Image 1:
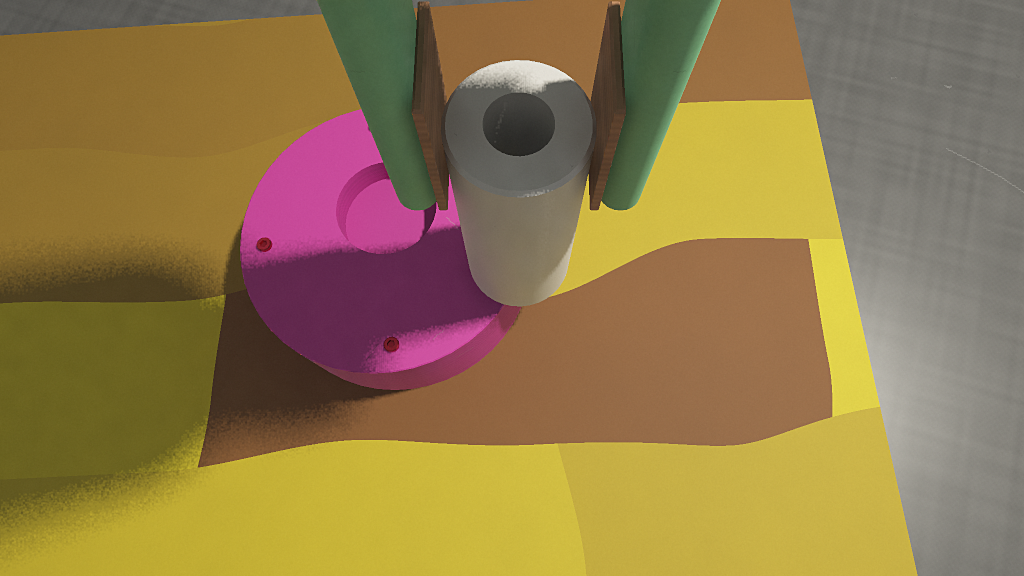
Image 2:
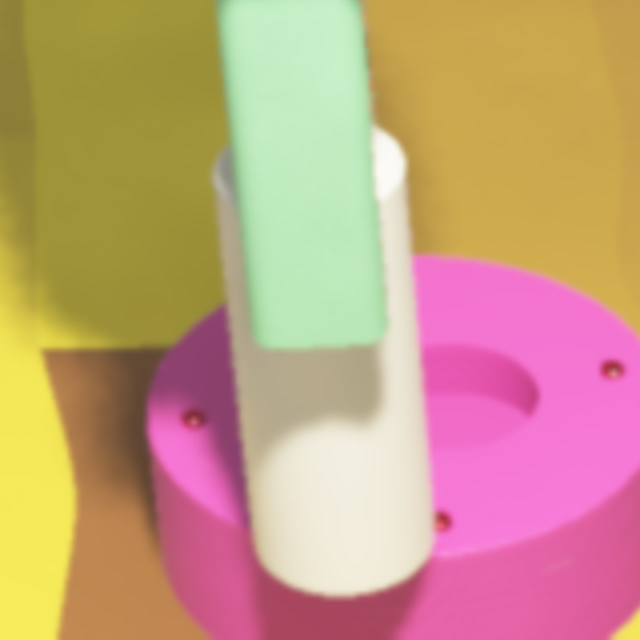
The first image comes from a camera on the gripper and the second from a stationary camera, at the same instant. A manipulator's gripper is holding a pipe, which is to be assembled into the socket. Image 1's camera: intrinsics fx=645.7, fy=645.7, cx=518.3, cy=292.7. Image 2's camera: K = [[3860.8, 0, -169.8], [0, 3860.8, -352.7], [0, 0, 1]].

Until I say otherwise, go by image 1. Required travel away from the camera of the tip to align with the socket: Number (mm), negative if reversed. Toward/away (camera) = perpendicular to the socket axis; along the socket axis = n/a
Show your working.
Image 1: tip at (518, 258), socket at (386, 206)
Image 2: tip at (344, 534), socket at (447, 395)
Let g be the gap along the axis, d the offset away from image 1's camera, and s the offset to the right in image 1
s ≈ 32.3 mm
In image 1 it looks -29.8 mm out along the axis: 0.48 g + 0.86 d - 0.14 s = -29.8
In image 2 it looks -21.3 mm out along the axis: 0.82 g + 0.19 d - 0.54 s = -21.3
Solving: g = 2.4 mm, d = -30.7 mm
Answer: 30.7
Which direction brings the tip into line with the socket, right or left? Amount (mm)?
left, 32.3 mm
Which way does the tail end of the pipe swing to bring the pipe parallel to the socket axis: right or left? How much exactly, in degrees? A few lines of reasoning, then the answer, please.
Tip at (518, 258)
50 mm back along its center line: (518, 178)
If it were straight, that would be at (510, 175)
The difference has a component of 6.6 px right
At about 4.6 px/mm, that's 6.6 / 4.6 = 1.4 mm
Its tail end leans asin(1.4 / 50) = 2° that way, so its tip points left
Answer: left, 2°
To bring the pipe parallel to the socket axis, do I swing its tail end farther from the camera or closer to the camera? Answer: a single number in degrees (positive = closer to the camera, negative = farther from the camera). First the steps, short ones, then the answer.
Tip at (518, 258)
50 mm back along its center line: (518, 178)
If it were straight, that would be at (510, 175)
The difference has a component of 5.2 px closer to the camera
At about 4.17 px/mm, that's 5.2 / 4.17 = 1.2 mm
Its tail end leans asin(1.2 / 50) = 1° that way, so its tip points farther from the camera
Answer: -1
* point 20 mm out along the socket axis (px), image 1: (369, 175)
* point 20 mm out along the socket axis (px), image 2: (441, 296)
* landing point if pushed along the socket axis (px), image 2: (345, 547)
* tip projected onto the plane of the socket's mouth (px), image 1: (519, 261)
